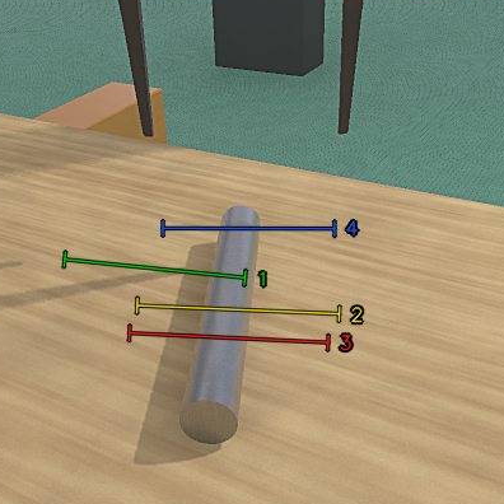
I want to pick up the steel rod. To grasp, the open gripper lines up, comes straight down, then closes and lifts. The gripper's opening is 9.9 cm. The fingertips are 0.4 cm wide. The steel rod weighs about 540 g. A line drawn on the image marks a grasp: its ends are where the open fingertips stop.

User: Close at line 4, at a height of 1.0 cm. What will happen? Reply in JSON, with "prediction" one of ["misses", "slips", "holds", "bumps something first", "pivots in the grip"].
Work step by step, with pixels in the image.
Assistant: Open fingertips: (162, 228) and (334, 228)
Way in: clear.
The fingers overlap it by 1.3 cm from their tips.
Width at the pads: 2.2 cm
Once gripped, the pads press on it head-on.
Weight: about 540 g
Center of mass: (227, 303), 8.1 cm horizontally from the middle of where it's gripped
That's more twist than the pads can resist.
Answer: {"prediction": "pivots in the grip"}
